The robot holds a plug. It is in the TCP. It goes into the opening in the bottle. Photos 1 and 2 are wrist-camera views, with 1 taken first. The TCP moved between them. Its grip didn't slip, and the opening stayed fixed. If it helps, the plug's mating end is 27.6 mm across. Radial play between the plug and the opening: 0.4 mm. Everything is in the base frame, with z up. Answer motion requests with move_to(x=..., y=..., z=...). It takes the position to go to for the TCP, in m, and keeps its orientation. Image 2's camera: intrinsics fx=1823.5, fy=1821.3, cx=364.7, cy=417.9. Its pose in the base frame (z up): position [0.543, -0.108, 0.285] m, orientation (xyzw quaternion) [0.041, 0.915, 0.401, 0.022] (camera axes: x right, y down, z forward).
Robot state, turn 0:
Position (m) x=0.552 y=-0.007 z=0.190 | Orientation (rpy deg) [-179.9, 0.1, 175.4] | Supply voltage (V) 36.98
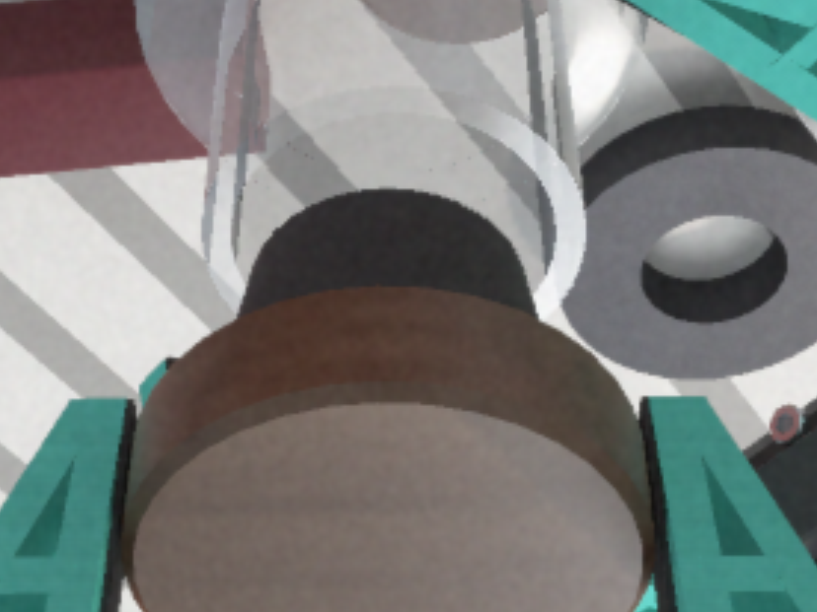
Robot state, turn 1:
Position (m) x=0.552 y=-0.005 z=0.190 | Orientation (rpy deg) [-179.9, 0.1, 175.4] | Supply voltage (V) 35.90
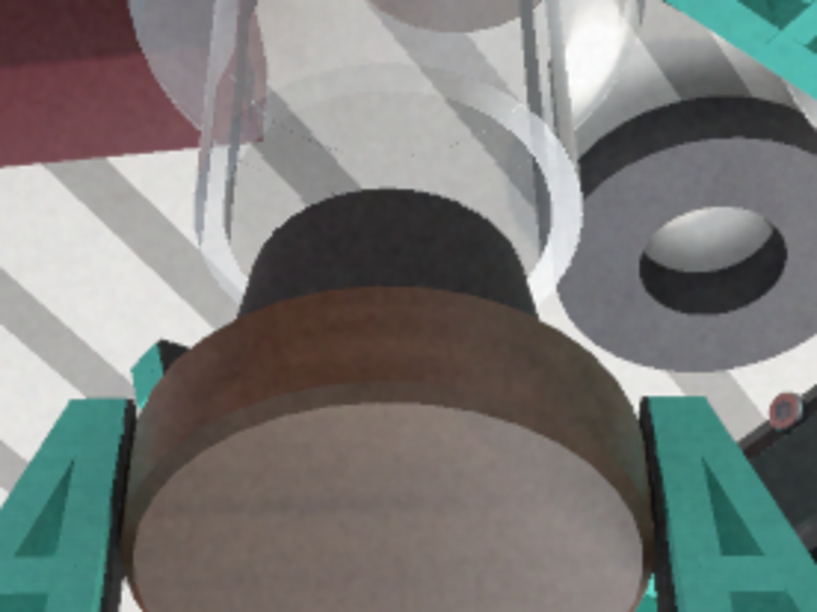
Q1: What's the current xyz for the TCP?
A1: x=0.552 y=-0.005 z=0.190
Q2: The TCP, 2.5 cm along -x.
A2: move_to(x=0.527, y=-0.005, z=0.190)
